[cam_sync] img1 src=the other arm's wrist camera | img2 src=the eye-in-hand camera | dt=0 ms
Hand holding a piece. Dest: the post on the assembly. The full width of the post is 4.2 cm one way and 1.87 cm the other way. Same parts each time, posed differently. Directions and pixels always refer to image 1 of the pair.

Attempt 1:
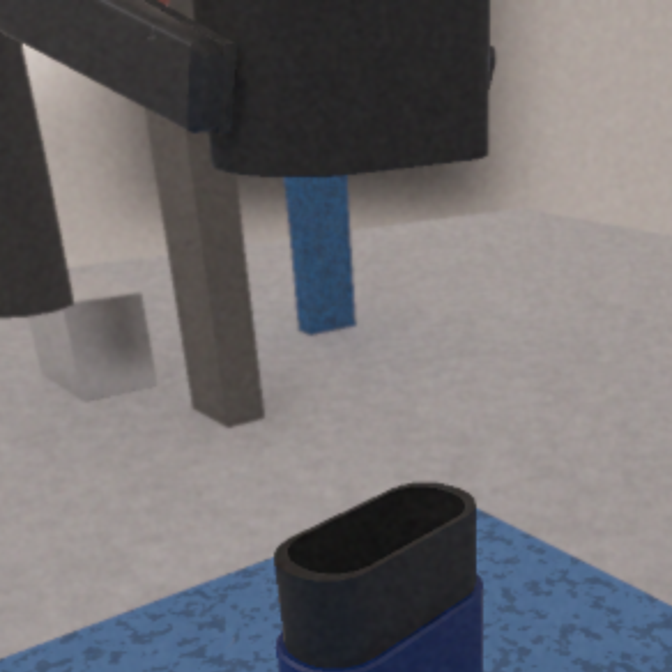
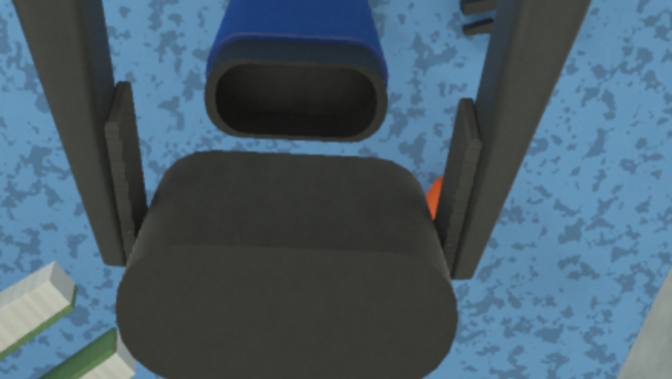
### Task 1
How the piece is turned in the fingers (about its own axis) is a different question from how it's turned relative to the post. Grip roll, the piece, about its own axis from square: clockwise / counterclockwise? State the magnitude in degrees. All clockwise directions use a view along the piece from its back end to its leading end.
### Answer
0 deg
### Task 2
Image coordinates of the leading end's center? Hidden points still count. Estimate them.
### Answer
(360, 160)

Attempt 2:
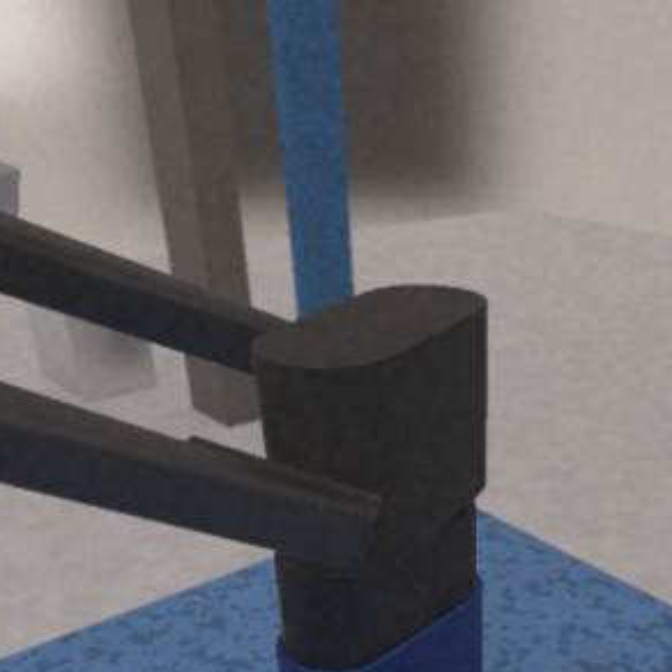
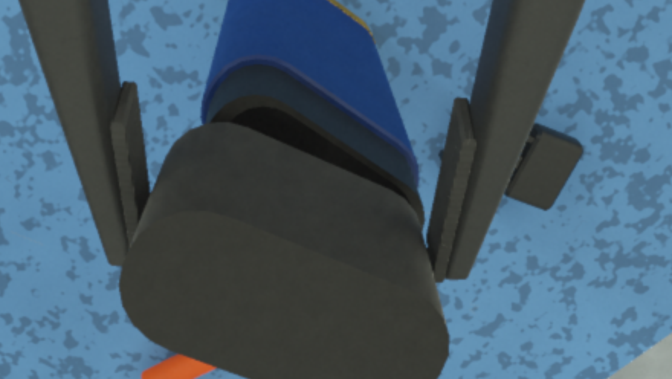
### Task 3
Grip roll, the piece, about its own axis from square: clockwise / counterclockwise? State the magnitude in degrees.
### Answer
Clockwise, 22 deg
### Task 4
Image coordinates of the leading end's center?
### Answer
(390, 510)

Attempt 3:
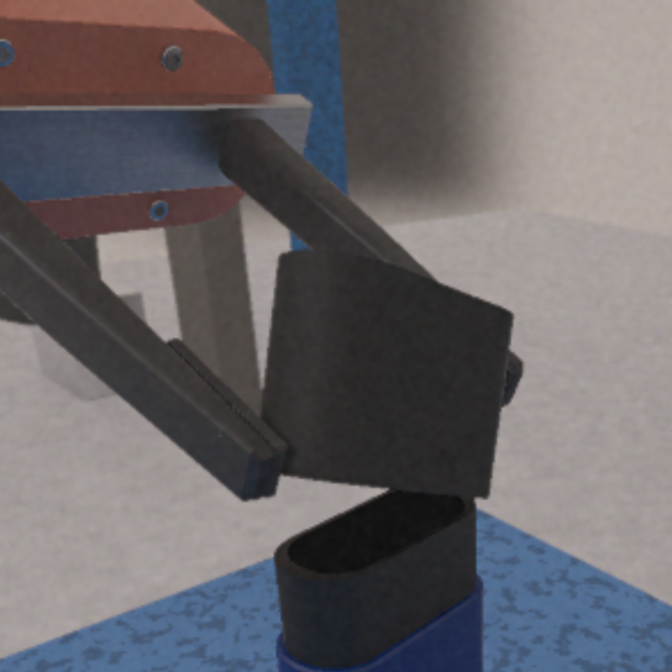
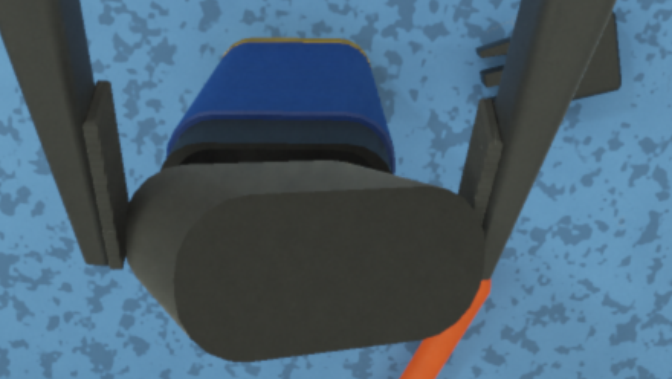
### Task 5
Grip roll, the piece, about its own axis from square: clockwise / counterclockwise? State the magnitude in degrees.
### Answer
Counterclockwise, 2 deg
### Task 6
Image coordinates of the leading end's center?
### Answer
(379, 485)

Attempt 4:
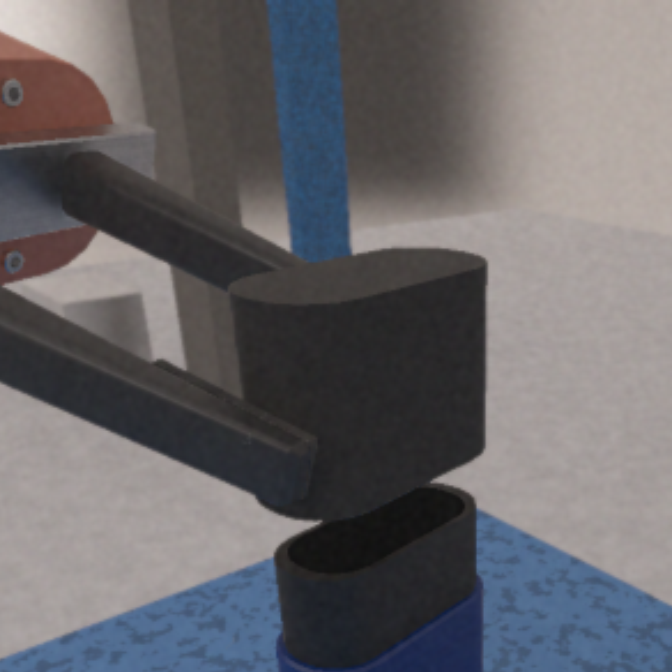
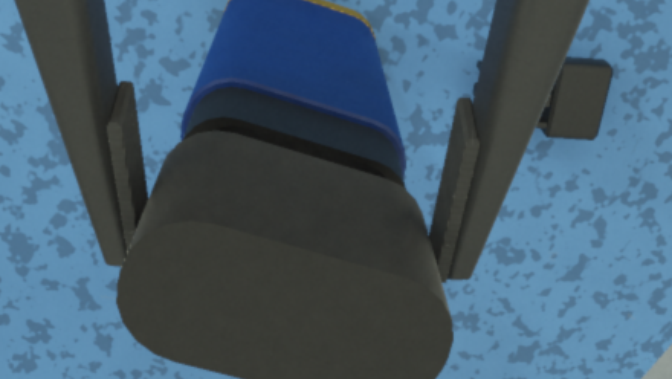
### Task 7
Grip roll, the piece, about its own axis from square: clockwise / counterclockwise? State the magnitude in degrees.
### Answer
Clockwise, 15 deg
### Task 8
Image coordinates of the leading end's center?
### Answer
(377, 467)

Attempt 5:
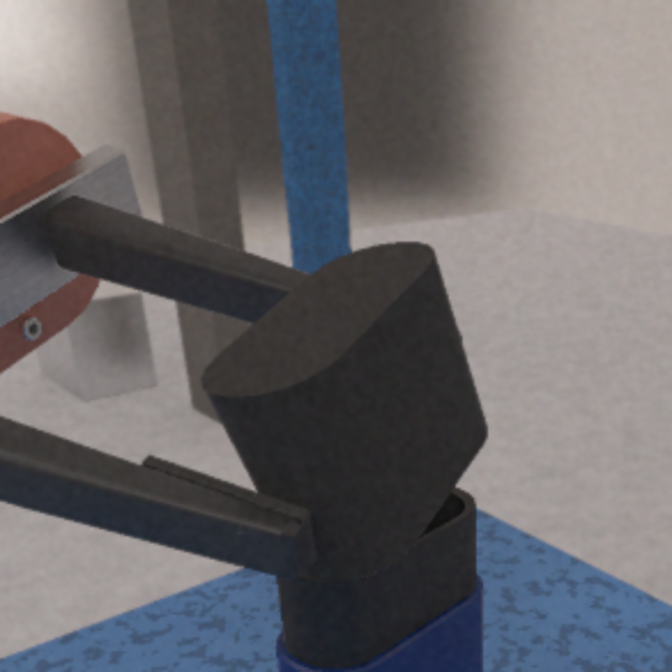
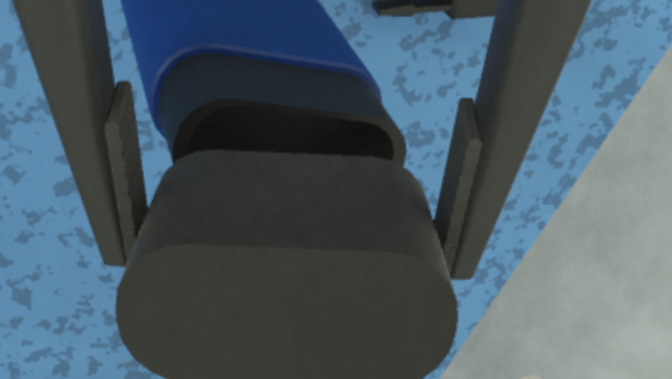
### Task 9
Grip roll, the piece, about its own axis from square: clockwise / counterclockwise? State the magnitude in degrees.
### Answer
0 deg
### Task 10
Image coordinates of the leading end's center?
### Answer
(395, 488)

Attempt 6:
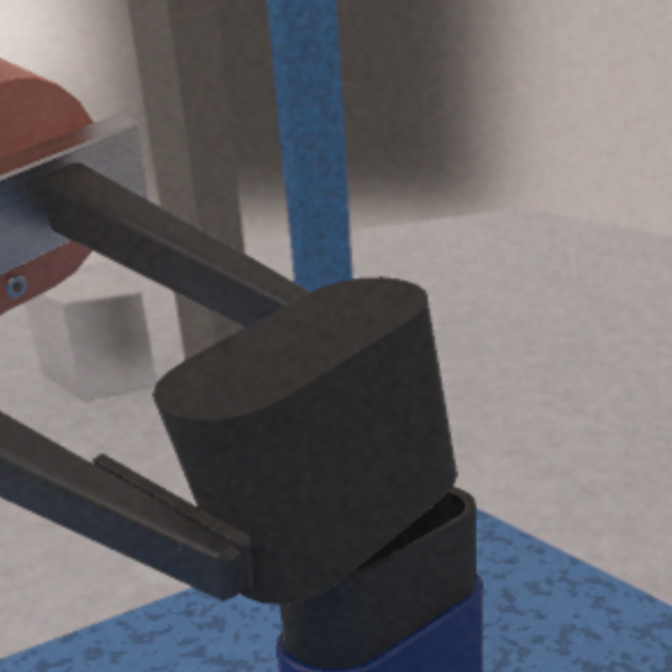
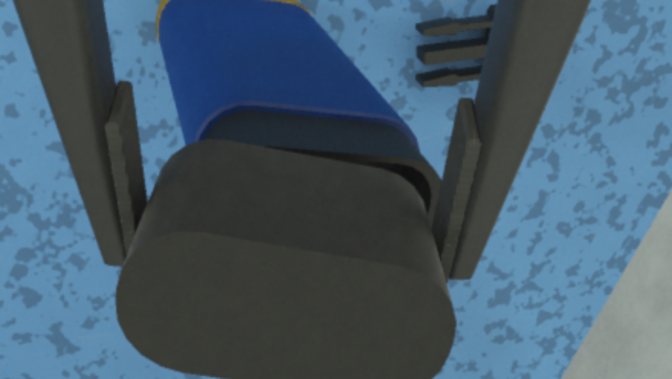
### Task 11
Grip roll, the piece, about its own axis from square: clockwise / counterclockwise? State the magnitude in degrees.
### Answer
Clockwise, 8 deg
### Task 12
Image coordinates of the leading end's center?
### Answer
(347, 518)
